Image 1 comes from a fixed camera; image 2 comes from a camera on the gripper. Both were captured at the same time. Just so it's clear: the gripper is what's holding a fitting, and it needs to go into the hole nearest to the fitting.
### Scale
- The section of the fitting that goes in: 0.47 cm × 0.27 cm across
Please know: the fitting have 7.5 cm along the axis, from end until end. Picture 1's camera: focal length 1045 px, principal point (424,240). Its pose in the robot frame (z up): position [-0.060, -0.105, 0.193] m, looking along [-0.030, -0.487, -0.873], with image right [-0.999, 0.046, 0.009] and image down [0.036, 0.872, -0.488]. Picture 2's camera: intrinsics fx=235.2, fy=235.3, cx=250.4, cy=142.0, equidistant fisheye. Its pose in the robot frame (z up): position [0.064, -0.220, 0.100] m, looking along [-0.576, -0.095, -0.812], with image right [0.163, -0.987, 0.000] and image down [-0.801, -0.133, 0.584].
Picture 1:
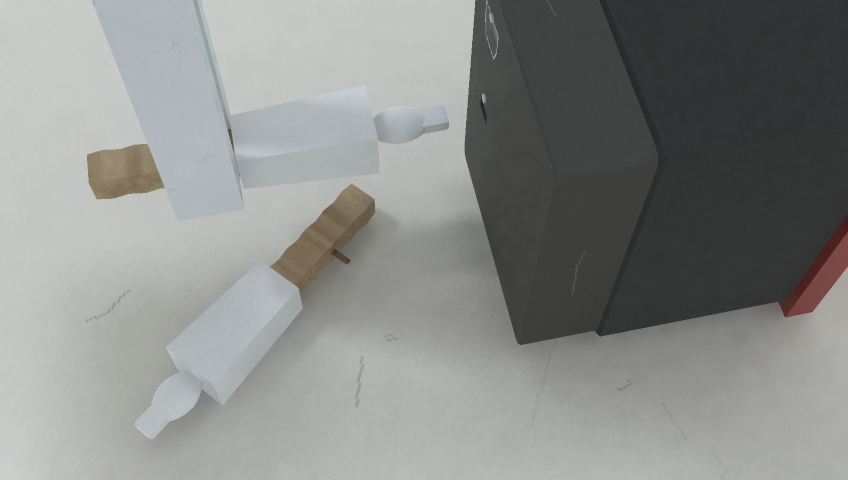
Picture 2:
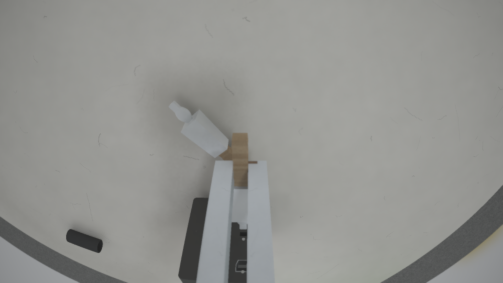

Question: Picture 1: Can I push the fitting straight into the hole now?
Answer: Yes. It's lined up and straight, so slide it straight in.
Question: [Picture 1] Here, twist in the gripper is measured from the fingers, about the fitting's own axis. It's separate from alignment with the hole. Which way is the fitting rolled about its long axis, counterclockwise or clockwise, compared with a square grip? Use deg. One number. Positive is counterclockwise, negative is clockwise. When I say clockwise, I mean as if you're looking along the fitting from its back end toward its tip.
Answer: 0.0
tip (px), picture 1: (446,117)
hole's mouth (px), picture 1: (483,110)
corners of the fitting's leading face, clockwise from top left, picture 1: (444,106), (449,121), (448,127), (444,112)
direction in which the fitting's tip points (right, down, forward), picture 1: [0.98, -0.18, 0.11]
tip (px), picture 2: (243,227)
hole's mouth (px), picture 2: (243,234)
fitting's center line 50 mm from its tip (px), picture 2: (241,175)
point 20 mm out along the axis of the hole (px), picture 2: (242,217)
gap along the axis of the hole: 8.2 mm
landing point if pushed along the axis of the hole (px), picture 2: (243,234)
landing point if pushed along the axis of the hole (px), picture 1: (483,110)
